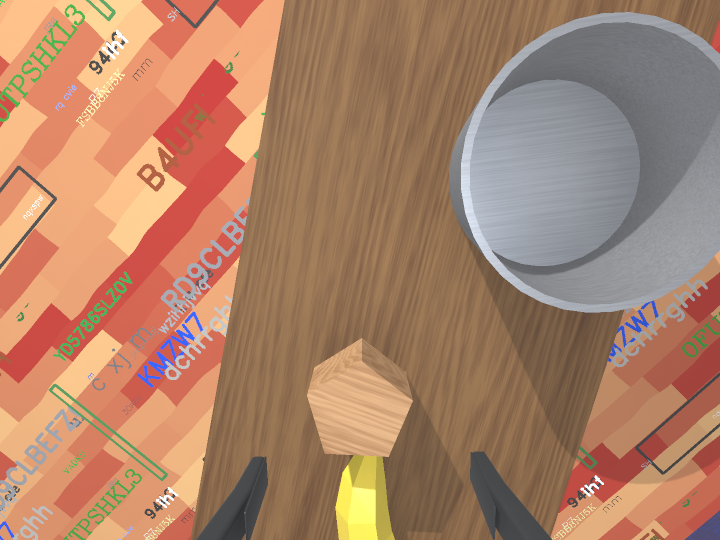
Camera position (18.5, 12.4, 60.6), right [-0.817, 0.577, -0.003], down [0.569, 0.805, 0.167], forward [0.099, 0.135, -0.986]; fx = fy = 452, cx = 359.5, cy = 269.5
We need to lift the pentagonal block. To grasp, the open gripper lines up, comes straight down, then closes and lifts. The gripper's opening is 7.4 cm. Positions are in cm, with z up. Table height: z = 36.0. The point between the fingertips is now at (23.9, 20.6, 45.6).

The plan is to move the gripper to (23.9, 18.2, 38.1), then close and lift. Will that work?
No

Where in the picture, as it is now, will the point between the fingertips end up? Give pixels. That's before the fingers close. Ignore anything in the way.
(341, 346)

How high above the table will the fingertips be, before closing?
2.1 cm

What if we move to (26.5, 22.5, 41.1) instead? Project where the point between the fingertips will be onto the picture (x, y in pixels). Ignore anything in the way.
(345, 469)

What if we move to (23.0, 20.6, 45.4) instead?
(390, 450)

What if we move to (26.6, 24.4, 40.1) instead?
(366, 486)

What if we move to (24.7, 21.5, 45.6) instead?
(365, 495)

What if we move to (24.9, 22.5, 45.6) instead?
(376, 520)

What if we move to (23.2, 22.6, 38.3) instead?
(399, 404)
